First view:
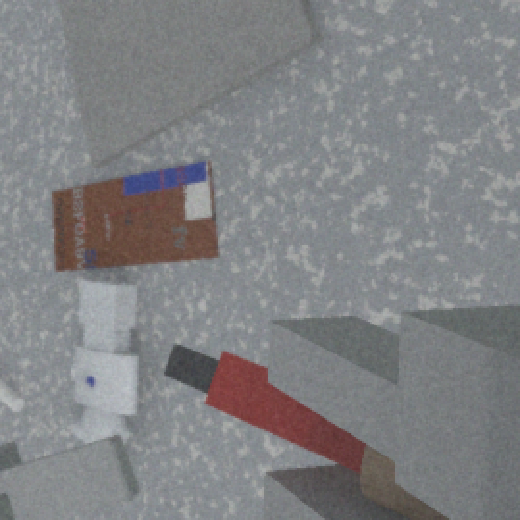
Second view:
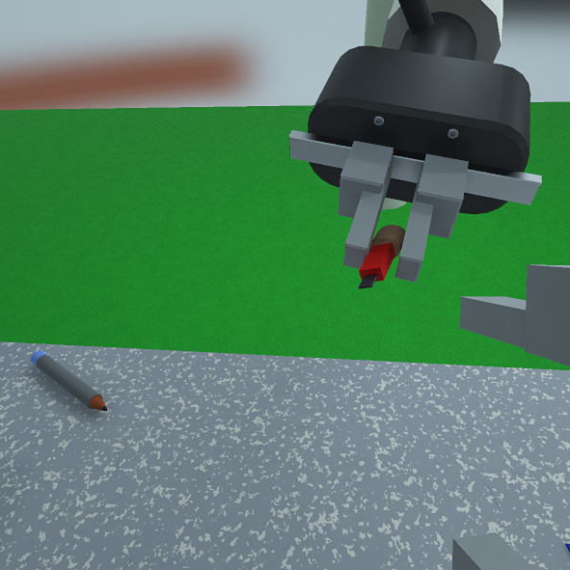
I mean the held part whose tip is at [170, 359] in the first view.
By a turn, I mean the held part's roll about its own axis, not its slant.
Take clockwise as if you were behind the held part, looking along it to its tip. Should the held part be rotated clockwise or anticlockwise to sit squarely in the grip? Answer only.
anticlockwise
